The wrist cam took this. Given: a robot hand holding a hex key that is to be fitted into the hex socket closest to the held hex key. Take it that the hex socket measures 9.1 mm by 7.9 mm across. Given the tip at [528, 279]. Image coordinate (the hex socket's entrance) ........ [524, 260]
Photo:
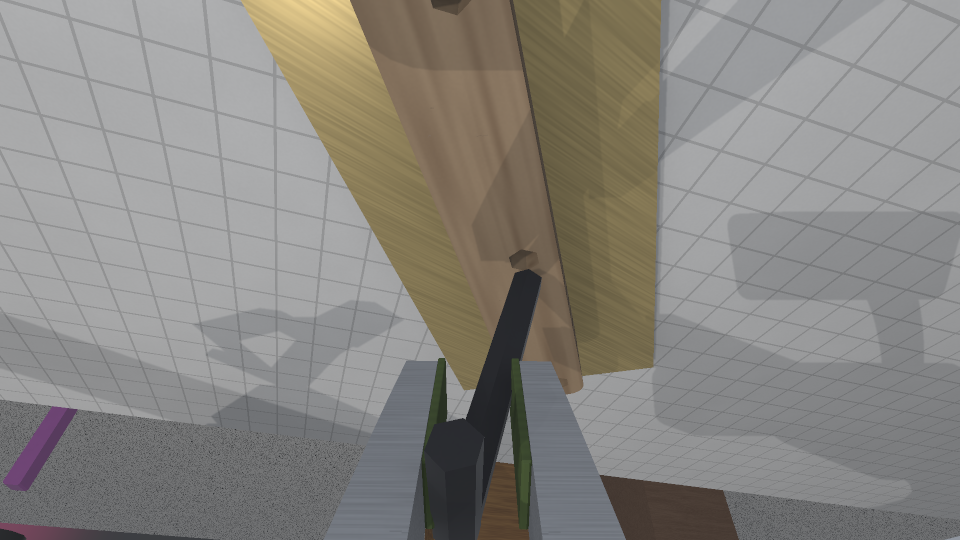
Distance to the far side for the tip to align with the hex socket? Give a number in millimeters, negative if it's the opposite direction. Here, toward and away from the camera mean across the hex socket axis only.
-4
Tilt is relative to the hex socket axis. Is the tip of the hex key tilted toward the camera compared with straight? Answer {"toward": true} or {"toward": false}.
{"toward": false}
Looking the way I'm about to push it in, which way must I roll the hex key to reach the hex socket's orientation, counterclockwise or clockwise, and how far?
Counterclockwise, 14°.
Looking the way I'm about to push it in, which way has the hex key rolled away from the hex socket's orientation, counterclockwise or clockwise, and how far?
Clockwise, 14°.
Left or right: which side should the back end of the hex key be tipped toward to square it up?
Right
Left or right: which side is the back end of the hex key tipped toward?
Left
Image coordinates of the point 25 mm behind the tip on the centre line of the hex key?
[509, 343]
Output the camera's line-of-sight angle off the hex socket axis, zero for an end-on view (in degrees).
46
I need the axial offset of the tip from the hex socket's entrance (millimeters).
4
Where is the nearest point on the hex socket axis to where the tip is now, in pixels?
[524, 270]
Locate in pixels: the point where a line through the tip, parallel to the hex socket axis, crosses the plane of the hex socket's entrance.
[527, 269]
